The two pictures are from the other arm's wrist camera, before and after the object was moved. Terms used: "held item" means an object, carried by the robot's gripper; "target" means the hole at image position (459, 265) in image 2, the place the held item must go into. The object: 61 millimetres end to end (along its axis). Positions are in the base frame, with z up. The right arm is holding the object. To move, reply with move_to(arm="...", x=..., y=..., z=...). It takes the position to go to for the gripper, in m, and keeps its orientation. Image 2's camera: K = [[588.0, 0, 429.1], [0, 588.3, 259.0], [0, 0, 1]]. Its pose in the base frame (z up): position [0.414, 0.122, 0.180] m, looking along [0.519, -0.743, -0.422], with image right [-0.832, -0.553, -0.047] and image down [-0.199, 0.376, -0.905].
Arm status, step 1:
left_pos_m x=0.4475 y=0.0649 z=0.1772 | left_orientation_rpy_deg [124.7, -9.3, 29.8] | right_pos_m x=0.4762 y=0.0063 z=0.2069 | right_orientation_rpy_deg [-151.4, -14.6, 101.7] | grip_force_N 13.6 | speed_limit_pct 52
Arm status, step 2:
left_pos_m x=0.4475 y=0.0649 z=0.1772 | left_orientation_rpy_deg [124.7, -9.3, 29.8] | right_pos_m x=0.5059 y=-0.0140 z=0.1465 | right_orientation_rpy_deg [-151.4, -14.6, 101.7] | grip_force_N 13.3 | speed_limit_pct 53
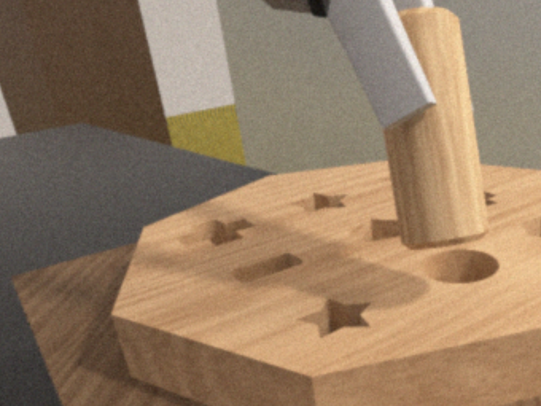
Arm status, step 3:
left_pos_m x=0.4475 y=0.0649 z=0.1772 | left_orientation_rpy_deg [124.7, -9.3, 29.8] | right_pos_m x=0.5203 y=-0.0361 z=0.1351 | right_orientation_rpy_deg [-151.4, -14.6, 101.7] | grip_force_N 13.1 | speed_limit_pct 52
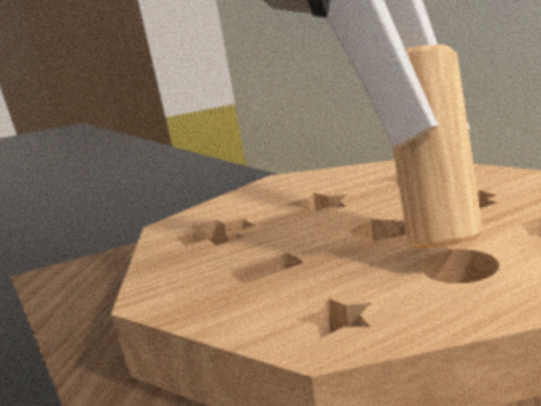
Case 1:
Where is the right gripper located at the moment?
x=0.5203 y=-0.0361 z=0.1351
